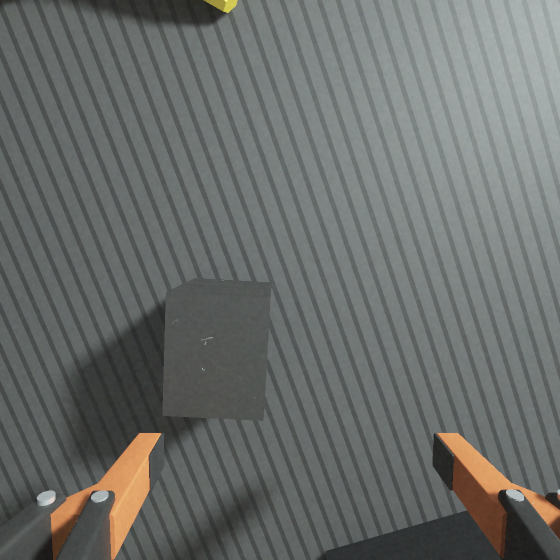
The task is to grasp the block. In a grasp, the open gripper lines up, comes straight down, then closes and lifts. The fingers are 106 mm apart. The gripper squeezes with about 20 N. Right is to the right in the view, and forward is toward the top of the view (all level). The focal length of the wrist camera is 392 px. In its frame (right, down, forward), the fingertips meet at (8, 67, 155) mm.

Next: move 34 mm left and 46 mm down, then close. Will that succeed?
No.

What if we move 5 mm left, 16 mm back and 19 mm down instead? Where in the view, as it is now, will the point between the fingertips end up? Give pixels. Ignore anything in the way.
(284, 461)

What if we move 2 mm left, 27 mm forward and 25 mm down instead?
(290, 363)

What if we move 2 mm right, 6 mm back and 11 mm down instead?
(302, 449)

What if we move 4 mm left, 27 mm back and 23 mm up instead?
(290, 559)

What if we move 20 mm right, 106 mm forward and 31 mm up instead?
(375, 157)

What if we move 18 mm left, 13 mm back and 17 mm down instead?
(255, 458)

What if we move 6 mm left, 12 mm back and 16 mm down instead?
(282, 456)

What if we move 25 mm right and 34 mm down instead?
(346, 411)
